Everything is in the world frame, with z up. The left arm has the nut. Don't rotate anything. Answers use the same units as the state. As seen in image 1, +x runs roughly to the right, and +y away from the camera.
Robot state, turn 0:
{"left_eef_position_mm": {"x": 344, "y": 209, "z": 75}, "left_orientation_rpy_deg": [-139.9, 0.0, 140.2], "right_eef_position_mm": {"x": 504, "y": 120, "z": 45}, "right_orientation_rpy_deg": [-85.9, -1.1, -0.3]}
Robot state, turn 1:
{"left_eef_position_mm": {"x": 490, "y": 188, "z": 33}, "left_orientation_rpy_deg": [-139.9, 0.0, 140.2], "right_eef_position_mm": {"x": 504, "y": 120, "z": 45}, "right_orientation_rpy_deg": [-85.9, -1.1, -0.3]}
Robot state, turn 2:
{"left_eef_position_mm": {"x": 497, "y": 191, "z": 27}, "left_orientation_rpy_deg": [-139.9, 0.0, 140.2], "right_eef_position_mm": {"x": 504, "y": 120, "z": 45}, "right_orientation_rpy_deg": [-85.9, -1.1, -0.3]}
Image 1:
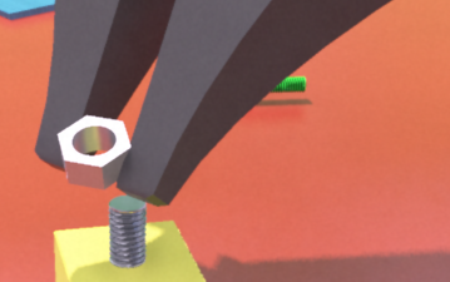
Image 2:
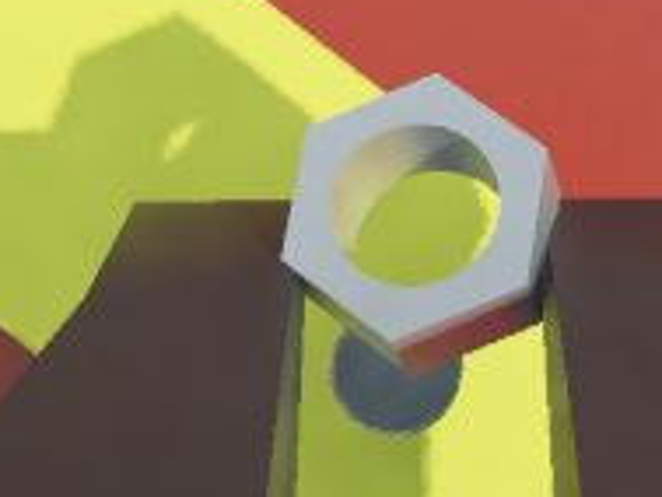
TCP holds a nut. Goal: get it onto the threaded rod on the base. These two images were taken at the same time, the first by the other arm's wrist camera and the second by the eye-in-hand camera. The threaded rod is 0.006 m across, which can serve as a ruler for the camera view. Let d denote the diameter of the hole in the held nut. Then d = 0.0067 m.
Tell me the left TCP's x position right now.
497
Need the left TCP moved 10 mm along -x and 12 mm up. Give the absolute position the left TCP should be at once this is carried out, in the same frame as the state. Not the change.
{"x": 487, "y": 191, "z": 39}
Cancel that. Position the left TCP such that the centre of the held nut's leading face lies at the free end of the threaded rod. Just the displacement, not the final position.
{"x": 5, "y": 3, "z": -7}
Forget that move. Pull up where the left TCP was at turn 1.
{"x": 490, "y": 188, "z": 33}
